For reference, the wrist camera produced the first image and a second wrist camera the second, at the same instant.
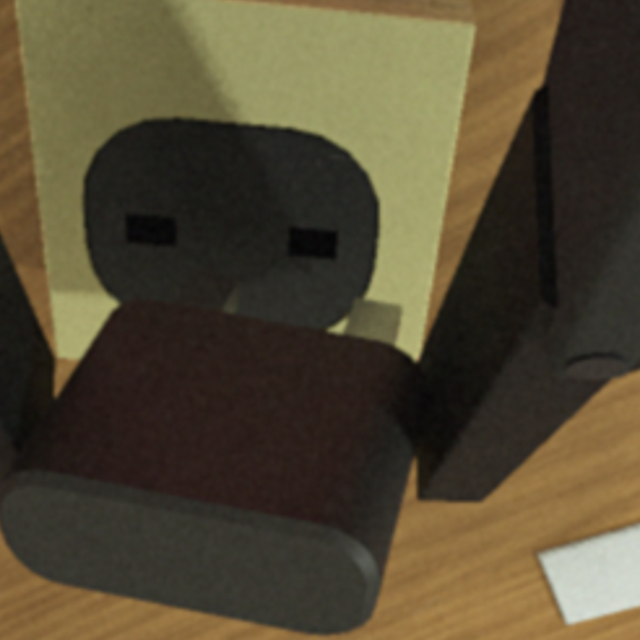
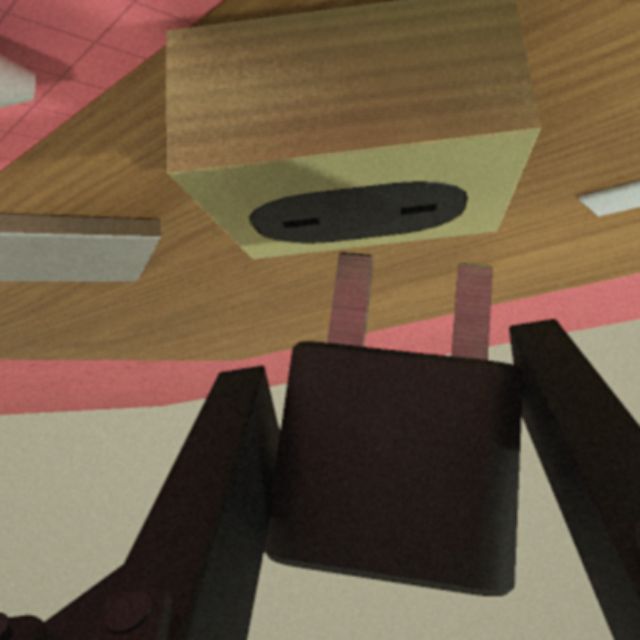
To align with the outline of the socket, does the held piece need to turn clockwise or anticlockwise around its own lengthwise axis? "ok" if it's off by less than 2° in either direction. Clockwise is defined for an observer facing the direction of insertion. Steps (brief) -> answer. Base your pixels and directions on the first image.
Across its leading end, its midline runs from (196, 279) to (401, 316)
Matched to the socket, that would run from (196, 277) to (401, 318)
So it's rolled about 1° anticlockwise
So: ok

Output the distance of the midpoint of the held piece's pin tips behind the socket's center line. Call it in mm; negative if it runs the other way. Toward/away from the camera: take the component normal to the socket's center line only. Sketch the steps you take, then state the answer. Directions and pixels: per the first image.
The first image: leading end at (298, 297), socket at (232, 237)
The second image: leading end at (415, 260), socket at (359, 216)
Let g be the gap along the axis, d the offset away from the first image's camera, and s the offset to the right in the first image
s ≈ 9.4 mm
In the first image it looks 6.5 mm out along the axis: 0.5 g + 0.86 d - 0.05 s = 6.5
In the second image it looks 9.2 mm out along the axis: 0.95 g + 0.3 d - 0.01 s = 9.2
Solving: g = 8.8 mm, d = 3.0 mm
So: 3.0

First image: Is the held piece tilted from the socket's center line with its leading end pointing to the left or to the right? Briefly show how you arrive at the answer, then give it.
Leading end at (298, 297)
50 mm back along its center line: (188, 550)
If it were straight, that would be at (289, 565)
The difference has a component of 102.6 px to the left
At about 9.69 px/mm, that's 102.6 / 9.69 = 10.6 mm
Its tail end leans asin(10.6 / 50) = 12° that way, so its leading end points to the right
So: right
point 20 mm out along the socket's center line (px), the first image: (223, 320)
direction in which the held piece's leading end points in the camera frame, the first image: [0.19, -0.71, 0.68]
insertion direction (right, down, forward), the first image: [-0.02, -0.74, 0.68]
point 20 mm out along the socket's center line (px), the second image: (370, 323)
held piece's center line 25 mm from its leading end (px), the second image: (402, 399)
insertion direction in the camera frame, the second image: [-0.10, -0.94, 0.32]
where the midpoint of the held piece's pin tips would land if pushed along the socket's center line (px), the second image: (409, 215)
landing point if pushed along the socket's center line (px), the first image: (299, 262)
